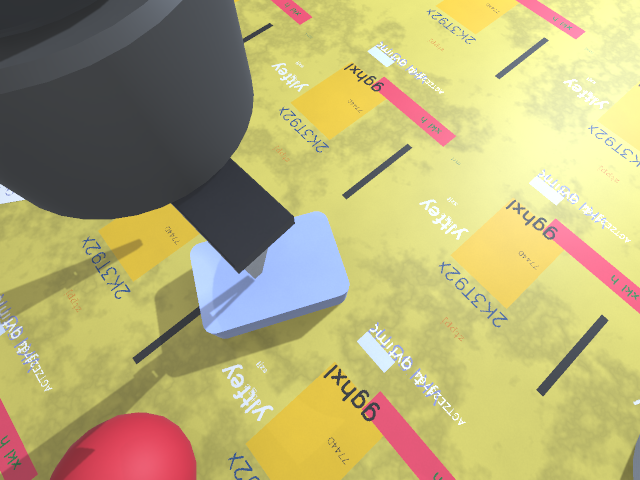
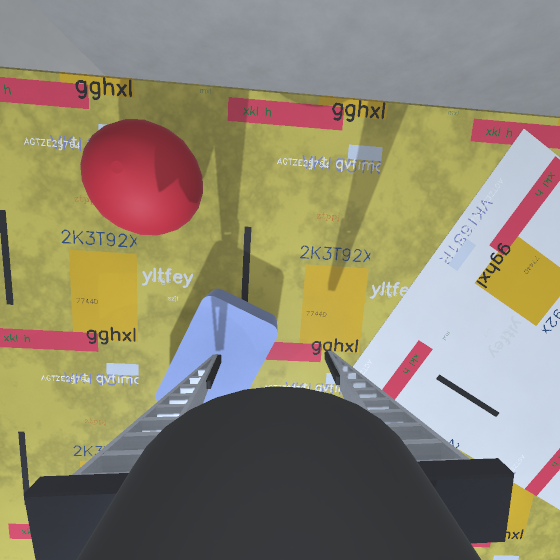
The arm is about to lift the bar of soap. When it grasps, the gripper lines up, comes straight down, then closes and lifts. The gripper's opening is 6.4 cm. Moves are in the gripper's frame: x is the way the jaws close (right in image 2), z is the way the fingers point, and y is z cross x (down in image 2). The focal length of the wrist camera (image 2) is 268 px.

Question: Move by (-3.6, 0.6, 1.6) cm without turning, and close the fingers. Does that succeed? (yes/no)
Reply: yes

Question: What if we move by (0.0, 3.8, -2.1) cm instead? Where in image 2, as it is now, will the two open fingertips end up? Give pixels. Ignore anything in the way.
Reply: (217, 438) and (331, 434)
